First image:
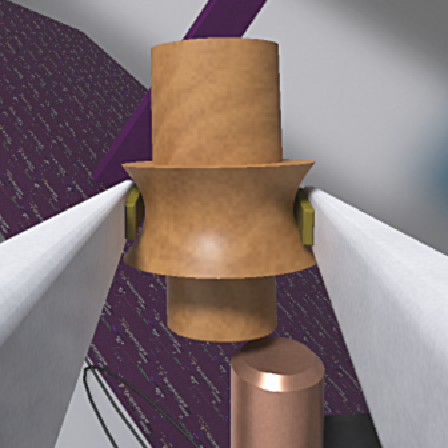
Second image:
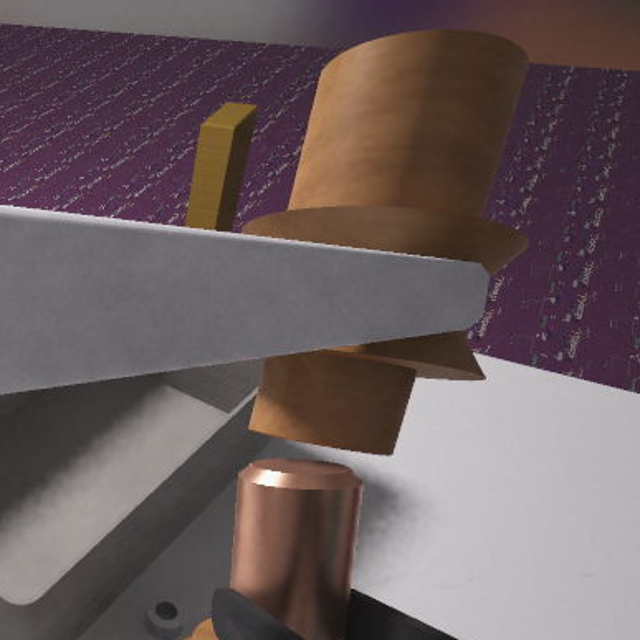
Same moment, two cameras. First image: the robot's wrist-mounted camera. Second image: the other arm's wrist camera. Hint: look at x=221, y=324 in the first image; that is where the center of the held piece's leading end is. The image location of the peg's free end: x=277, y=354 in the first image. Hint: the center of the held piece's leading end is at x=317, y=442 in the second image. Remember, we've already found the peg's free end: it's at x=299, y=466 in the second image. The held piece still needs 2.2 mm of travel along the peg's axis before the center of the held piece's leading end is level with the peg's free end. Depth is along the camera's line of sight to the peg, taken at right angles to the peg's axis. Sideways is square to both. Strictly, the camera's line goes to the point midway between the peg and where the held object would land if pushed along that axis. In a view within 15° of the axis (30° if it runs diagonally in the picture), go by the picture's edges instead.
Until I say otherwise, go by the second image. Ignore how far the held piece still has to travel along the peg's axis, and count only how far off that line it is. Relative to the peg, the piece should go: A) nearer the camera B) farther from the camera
A
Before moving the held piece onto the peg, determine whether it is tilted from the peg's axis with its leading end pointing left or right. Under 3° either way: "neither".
Left
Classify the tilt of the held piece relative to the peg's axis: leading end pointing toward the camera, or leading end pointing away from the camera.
Toward
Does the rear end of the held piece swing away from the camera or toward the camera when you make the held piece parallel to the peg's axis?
Toward
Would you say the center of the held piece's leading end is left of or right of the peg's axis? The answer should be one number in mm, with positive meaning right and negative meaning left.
2.4
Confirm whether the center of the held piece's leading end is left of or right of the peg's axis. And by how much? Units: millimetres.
Right, 2.4 mm
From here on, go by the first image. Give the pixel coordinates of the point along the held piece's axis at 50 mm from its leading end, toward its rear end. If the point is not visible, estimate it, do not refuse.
x=215, y=99
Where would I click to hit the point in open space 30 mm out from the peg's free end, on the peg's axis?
x=278, y=214
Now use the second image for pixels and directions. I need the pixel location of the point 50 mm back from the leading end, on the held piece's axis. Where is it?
x=396, y=152
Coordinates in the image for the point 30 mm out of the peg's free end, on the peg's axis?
x=317, y=280
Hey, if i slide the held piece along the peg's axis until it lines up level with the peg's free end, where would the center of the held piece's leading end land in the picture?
x=315, y=454
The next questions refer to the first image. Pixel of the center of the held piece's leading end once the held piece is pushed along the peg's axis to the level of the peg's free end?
x=221, y=333
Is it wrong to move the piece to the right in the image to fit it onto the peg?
No
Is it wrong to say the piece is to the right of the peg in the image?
Yes
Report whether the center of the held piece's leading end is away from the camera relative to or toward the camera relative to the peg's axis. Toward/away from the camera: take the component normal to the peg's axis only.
Away
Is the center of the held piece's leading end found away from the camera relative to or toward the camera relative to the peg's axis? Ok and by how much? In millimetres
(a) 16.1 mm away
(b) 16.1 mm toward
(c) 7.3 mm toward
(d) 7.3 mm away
d
